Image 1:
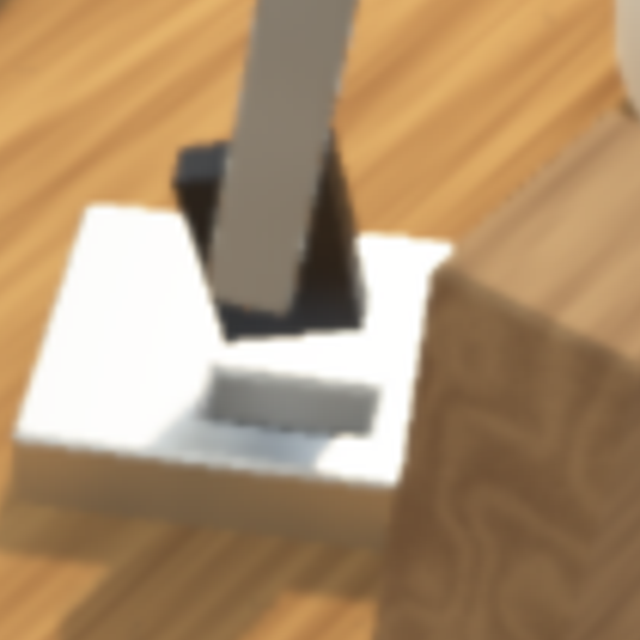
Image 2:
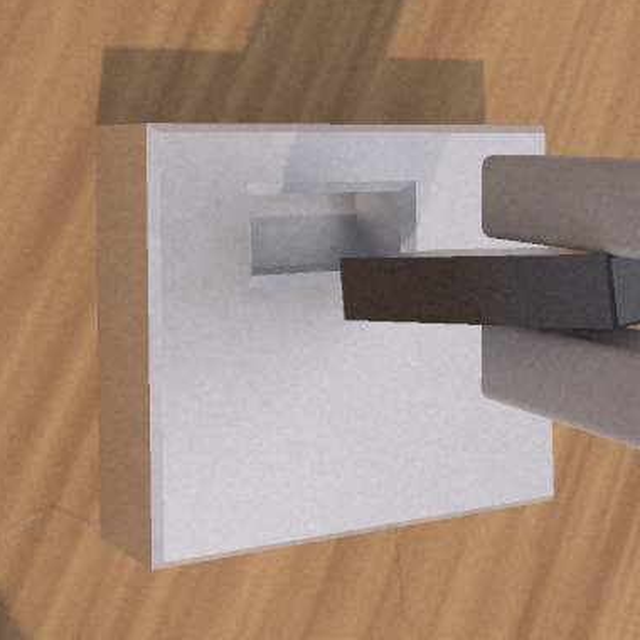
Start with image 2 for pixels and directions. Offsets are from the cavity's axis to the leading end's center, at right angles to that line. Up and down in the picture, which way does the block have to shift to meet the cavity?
Up
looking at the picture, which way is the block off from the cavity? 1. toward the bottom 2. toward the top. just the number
1
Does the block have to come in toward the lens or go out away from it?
in
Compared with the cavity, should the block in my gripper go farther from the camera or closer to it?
It should go closer to the camera.
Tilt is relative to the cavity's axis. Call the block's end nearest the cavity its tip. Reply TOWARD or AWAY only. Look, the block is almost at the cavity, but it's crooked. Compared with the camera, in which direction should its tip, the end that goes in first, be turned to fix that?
AWAY
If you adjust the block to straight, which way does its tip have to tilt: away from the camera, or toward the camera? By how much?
Away from the camera, 15 degrees
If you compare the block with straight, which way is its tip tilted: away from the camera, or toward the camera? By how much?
Toward the camera, 15 degrees
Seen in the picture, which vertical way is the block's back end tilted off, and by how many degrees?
Up, 7°
